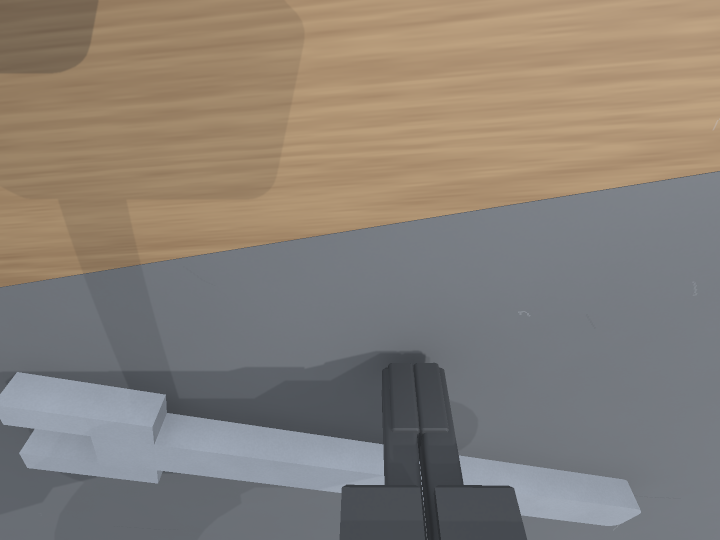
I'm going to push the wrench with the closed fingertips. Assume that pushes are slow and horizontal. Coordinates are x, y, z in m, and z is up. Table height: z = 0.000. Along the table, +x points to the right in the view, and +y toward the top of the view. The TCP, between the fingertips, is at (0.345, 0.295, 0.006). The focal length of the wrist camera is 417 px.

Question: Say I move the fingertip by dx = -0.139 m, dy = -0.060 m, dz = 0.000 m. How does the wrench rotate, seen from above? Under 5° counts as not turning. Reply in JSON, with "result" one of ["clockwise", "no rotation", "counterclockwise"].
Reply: {"result": "counterclockwise"}
